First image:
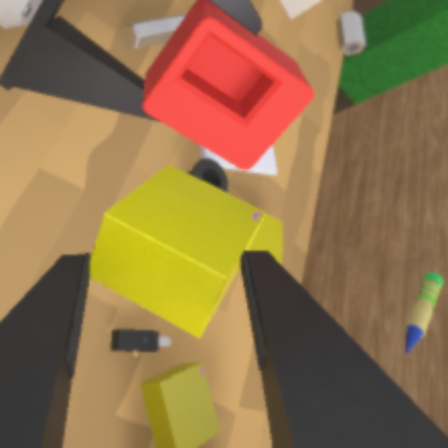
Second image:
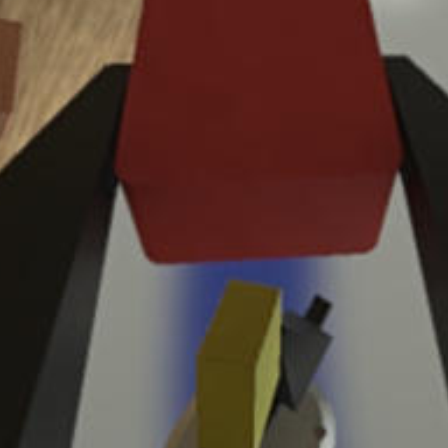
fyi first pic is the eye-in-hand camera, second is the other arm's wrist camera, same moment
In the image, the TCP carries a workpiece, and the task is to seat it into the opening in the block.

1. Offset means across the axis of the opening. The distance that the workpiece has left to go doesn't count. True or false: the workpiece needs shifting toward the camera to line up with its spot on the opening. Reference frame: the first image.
True
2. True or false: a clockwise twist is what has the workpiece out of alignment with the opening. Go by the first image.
False
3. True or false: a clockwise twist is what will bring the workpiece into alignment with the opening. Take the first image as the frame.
True
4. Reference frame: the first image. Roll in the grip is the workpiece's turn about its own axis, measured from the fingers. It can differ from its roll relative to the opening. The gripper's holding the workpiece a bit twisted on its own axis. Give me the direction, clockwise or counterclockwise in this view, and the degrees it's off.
Clockwise, 20°
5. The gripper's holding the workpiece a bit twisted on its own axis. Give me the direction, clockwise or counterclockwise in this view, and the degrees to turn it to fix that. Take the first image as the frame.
Counterclockwise, 20°
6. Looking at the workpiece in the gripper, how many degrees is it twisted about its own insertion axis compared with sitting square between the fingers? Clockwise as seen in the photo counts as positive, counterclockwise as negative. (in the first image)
20°
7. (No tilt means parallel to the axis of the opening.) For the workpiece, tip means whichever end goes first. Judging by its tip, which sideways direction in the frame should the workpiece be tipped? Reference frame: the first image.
Left
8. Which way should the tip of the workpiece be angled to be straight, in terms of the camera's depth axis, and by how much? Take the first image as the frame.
Toward the camera, 18°
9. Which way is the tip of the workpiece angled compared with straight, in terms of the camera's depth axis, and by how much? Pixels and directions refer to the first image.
Away from the camera, 18°
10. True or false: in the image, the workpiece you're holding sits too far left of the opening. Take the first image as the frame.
True
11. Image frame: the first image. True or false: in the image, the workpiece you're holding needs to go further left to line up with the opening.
False
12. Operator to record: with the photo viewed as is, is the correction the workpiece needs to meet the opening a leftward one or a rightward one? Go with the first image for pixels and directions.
Rightward
